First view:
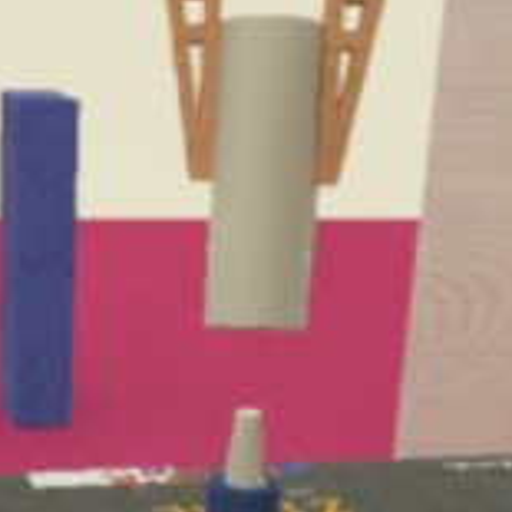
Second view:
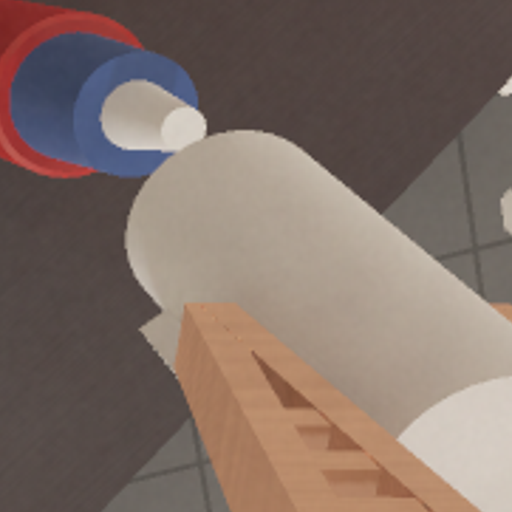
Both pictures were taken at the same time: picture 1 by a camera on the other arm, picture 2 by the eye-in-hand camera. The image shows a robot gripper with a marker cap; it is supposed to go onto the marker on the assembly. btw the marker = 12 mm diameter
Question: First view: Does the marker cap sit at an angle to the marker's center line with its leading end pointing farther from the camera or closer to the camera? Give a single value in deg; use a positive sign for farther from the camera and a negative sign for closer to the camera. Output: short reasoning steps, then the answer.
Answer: If it were straight, the marker cap would be seen about 77° from end-on
It's seen about 89° from end-on
Its back end leans 89 - 77 = 12° farther from the camera, so its leading end points closer to the camera
Final answer: -12
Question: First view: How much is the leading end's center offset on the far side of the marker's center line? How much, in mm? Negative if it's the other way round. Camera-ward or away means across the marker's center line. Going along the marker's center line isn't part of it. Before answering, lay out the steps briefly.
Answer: The first view: leading end at (255, 328), marker at (248, 412)
The second view: leading end at (224, 223), marker at (183, 129)
Let g be the gap along the axis, d the offset away from the first view's camera, and s the offset to the right in the first view
s ≈ 0.0 mm
In the first view it looks 12.6 mm out along the axis: 0.96 g + 0.27 d = 12.6
In the second view it looks 5.9 mm across the axis (down is positive): 0.98 d + 0.2 s = 5.9
Solving: g = 11.4 mm, d = 6.0 mm
Final answer: 6.0
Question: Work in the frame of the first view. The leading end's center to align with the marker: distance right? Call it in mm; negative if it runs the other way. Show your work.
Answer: Leading end at (255, 328), marker at (248, 412)
Gap along the axis ≈ 11.4 mm
Pushed straight on, it lands at (249, 401)
Its miss has a component of 0.2 px right
Scale that way ≈ 6.57 px/mm
Offset = 0.2 / 6.57 = 0.0 mm
Final answer: 0.0
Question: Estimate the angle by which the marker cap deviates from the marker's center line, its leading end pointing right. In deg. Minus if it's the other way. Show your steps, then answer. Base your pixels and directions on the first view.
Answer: Leading end at (255, 328)
30 mm back along its center line: (265, 125)
If it were straight, that would be at (270, 124)
The difference has a component of 4.2 px left
At about 6.84 px/mm, that's 4.2 / 6.84 = 0.6 mm
Its back end leans asin(0.6 / 30) = 1° that way, so its leading end points right
Final answer: 1
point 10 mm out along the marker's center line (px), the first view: (253, 347)
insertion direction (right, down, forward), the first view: [-0.04, 0.93, 0.36]
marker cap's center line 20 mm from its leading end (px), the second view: (330, 326)
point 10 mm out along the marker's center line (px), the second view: (232, 143)
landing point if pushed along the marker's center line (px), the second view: (170, 201)
